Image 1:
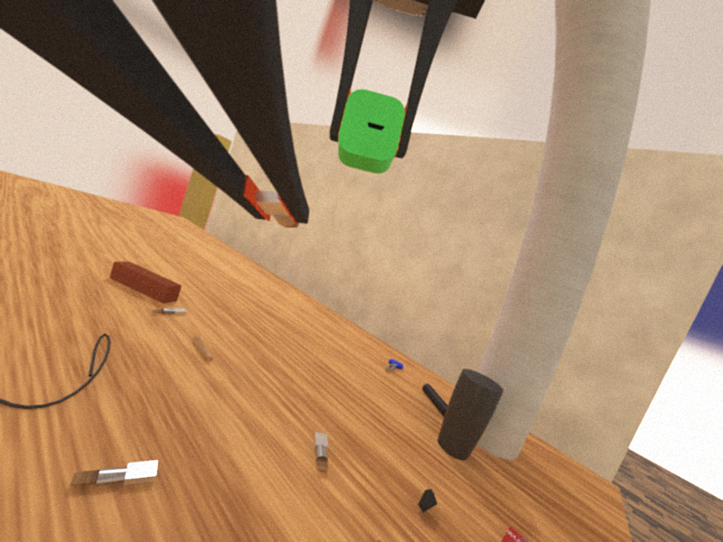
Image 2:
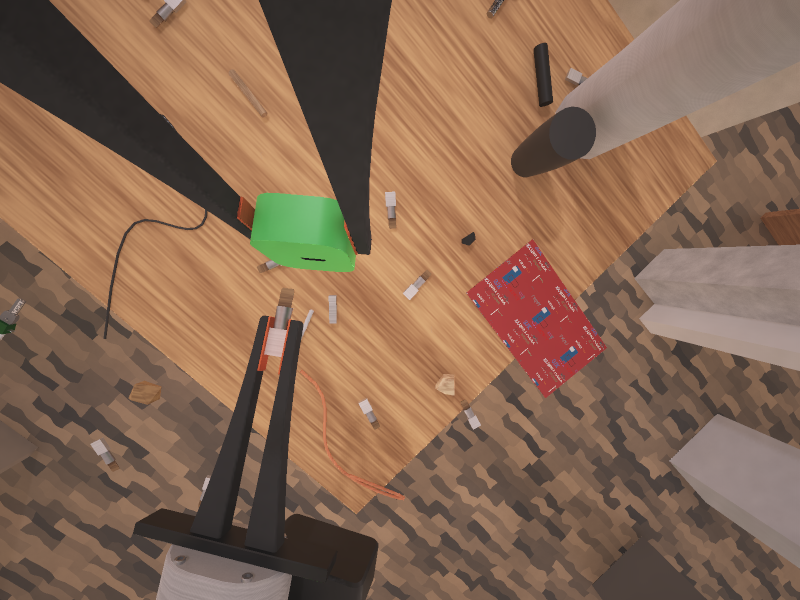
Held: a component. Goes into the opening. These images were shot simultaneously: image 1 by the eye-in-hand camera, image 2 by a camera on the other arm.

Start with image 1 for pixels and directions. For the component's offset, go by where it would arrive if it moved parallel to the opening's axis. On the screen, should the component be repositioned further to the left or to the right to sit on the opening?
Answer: It should be repositioned further to the right.
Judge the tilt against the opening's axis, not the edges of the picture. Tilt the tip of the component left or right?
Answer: Left
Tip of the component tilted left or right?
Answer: Right
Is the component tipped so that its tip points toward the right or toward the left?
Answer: Its tip points toward the right.
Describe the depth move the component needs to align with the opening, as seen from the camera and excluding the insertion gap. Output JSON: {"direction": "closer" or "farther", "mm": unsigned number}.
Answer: {"direction": "farther", "mm": 58.2}
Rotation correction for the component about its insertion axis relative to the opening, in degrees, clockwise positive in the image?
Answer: +10
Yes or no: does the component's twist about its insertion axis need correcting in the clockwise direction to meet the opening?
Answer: Yes
